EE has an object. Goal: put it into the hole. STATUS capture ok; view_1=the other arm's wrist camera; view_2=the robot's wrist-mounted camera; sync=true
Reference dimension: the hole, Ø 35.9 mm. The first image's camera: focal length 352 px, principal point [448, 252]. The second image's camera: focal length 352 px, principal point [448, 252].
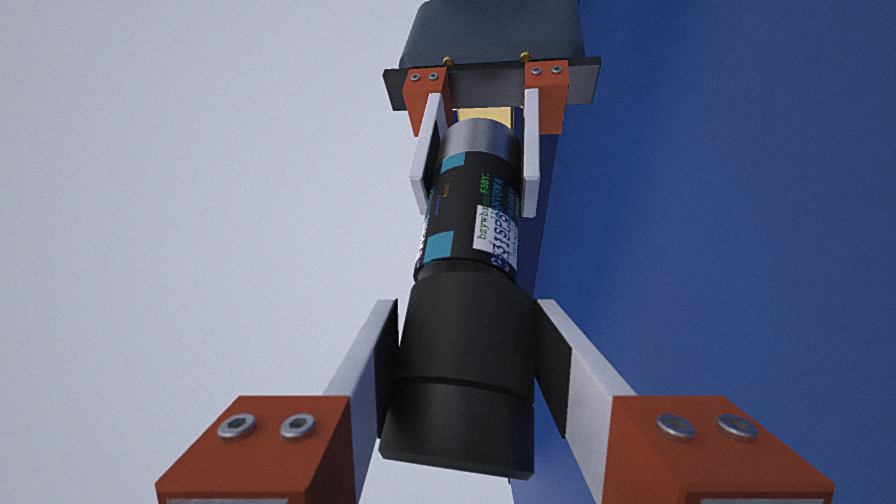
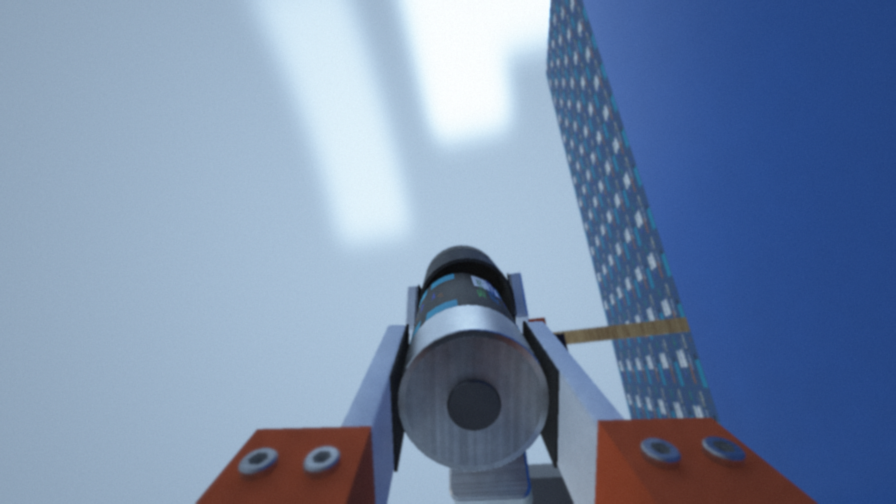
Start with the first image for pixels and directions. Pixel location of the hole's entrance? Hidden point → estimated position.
[471, 302]
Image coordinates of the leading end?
[464, 285]
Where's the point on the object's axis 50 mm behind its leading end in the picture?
[477, 171]
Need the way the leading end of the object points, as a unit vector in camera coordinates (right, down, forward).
[-0.13, 0.84, -0.52]
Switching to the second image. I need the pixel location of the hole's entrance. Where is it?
[466, 305]
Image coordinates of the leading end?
[461, 314]
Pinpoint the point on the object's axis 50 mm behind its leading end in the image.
[470, 378]
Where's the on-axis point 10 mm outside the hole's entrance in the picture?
[468, 313]
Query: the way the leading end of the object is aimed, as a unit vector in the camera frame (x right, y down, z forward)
[-0.01, -0.13, 0.99]
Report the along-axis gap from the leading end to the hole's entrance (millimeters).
5 mm
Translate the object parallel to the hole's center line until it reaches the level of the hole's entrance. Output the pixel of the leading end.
[460, 311]
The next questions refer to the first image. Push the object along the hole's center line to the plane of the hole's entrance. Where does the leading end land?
[462, 298]
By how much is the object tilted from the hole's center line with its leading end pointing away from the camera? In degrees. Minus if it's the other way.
0
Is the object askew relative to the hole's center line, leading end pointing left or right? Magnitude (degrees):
0°
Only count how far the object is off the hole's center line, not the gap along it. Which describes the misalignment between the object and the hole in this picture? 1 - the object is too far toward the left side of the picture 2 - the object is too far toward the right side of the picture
1
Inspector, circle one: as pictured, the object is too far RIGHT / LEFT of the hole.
Left
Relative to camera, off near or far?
Near
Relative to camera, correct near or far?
Far
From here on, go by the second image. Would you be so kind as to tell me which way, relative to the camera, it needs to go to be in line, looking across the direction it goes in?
Toward the camera
